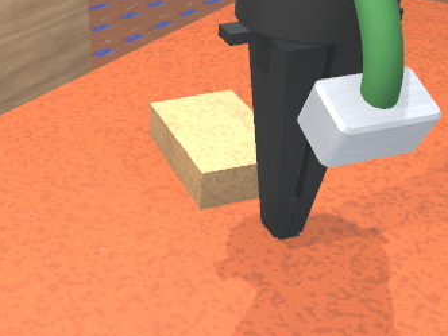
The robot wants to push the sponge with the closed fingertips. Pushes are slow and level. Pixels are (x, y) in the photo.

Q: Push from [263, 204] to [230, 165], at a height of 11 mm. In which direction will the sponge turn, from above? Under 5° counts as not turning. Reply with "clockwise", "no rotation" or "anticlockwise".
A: no rotation
